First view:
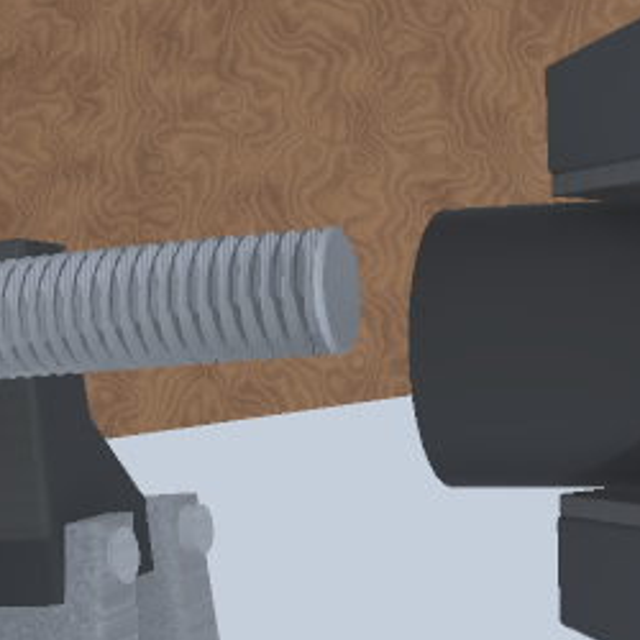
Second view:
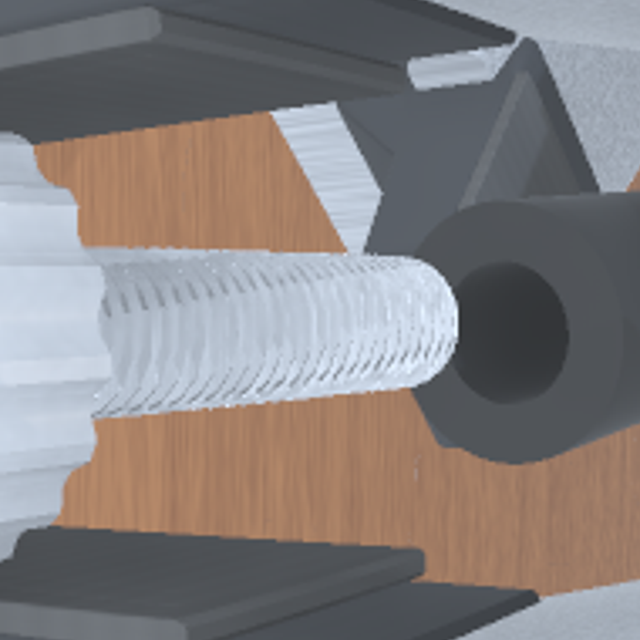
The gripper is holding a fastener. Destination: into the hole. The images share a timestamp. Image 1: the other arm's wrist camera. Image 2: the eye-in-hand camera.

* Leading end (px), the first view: [342, 289]
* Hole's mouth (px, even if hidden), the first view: [453, 348]
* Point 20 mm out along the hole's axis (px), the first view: [159, 357]
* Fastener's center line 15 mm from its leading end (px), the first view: [120, 308]
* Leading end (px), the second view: [405, 321]
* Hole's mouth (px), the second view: [505, 333]
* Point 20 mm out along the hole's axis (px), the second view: [337, 370]
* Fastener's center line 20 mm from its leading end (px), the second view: [216, 328]
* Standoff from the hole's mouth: 6.4 mm
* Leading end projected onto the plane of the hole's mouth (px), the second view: [454, 312]
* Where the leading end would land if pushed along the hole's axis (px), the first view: [444, 285]

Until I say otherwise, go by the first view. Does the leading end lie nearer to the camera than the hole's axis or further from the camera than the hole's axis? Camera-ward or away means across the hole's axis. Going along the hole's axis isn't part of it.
Nearer

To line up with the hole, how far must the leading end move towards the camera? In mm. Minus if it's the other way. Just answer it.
-1.3

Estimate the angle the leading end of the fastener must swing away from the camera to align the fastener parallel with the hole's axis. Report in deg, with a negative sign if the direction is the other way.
-4.3

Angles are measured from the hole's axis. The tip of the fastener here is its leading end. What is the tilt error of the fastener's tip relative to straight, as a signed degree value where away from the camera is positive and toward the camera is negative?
+4.3°

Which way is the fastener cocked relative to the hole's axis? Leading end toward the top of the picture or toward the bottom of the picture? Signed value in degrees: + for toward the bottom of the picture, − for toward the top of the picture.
-1.7

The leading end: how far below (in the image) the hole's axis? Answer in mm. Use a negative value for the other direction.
-3.7
